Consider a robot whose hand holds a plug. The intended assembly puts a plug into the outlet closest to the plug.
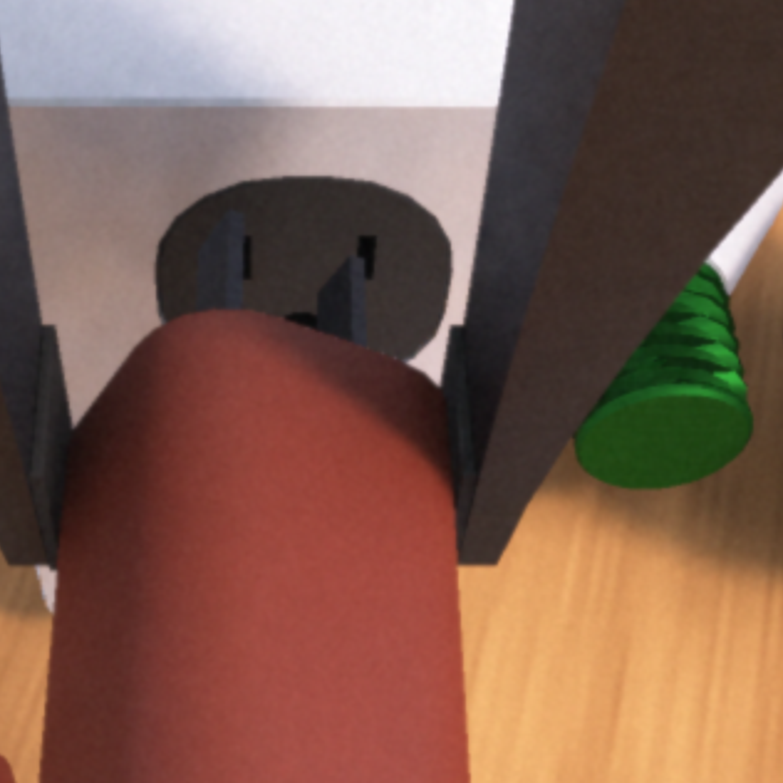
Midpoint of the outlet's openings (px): [302, 291]
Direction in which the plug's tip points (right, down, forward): [0.01, -0.87, 0.49]
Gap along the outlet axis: 0.92 cm
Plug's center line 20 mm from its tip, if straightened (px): [256, 455]
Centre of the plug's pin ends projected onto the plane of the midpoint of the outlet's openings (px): [255, 211]
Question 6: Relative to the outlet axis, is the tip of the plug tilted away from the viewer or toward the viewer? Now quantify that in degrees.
1 deg toward
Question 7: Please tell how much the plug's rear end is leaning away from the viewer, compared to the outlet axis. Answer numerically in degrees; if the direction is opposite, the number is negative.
1
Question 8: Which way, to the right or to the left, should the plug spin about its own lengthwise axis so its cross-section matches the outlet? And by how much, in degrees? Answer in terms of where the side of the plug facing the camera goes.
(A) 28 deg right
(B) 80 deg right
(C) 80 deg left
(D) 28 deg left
D
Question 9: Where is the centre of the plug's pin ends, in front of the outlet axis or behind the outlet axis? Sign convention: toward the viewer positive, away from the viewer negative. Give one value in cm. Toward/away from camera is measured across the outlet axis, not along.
1.20
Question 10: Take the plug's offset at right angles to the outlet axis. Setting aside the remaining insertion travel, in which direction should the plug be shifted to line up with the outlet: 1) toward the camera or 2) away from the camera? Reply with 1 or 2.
2
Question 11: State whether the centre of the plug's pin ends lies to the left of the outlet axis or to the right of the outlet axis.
Left
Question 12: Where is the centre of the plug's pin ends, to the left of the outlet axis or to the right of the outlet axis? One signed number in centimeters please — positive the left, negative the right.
0.47
